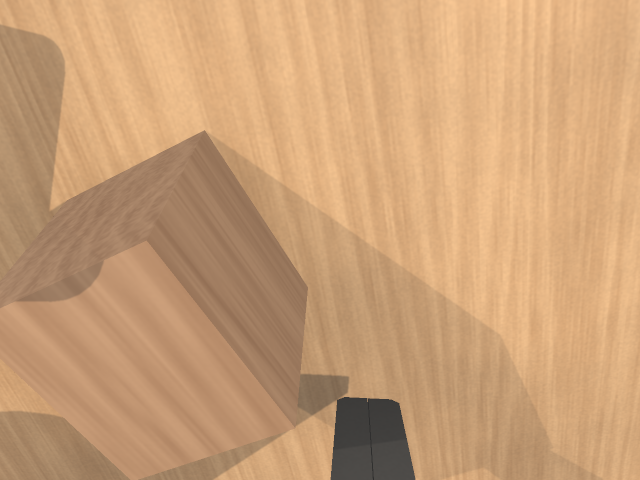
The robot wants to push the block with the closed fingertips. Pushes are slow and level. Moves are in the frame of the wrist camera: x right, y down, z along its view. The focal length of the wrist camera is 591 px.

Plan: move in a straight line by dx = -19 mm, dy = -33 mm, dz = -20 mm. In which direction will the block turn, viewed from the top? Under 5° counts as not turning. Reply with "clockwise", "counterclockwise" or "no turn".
counterclockwise

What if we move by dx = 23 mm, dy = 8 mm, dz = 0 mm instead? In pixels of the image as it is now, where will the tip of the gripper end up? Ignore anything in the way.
(474, 441)
